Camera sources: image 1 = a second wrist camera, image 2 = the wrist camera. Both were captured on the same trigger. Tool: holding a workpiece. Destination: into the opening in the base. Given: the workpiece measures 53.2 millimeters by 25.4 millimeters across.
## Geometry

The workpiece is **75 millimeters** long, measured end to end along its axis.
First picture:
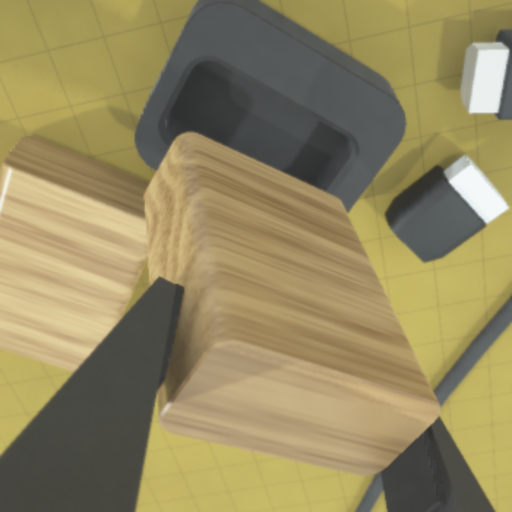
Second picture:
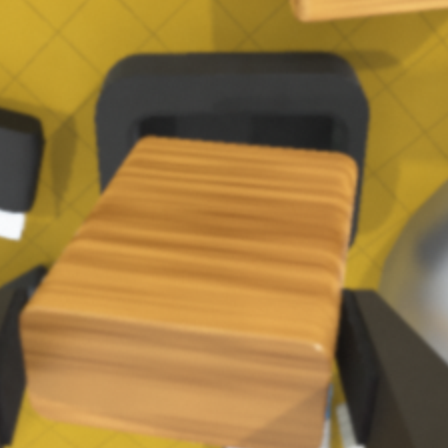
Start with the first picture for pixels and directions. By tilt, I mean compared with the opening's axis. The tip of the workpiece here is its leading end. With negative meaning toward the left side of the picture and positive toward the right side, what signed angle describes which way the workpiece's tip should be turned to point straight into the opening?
+10°

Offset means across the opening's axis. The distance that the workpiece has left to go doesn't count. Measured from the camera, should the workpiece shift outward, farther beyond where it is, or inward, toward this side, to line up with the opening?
Inward

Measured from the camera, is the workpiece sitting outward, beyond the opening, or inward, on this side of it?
Outward

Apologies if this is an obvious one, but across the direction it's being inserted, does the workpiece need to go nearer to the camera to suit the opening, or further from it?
nearer

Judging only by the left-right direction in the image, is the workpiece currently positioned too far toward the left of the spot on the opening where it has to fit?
Yes

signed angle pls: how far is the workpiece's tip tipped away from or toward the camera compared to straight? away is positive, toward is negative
-5°

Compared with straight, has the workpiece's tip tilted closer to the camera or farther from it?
Closer to the camera.

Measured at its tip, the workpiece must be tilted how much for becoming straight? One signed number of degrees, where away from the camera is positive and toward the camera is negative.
+5°
